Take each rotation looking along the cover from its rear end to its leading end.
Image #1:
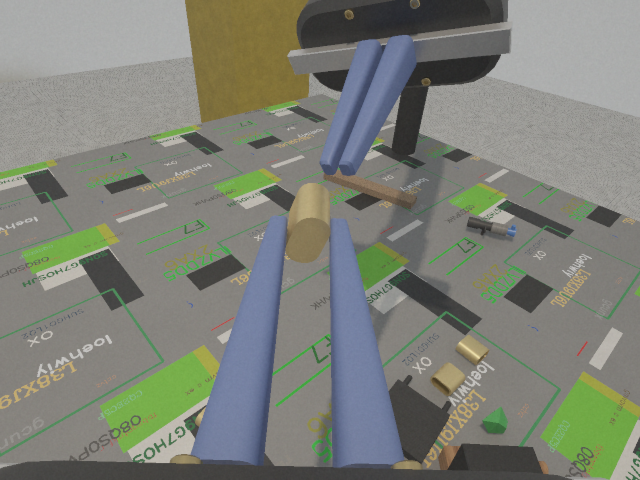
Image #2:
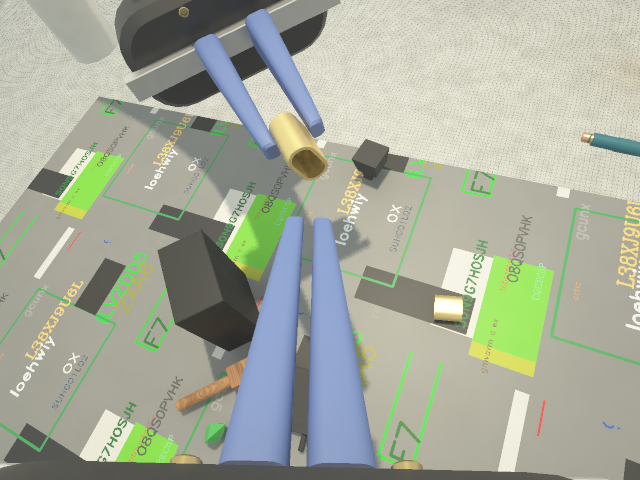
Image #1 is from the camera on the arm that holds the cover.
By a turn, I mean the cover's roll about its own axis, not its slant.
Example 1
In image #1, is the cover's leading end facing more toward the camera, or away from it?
away

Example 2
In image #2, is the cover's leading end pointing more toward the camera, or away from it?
toward

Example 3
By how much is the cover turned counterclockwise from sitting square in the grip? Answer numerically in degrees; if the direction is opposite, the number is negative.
-19

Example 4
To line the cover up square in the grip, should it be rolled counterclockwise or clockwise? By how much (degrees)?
19 degrees counterclockwise
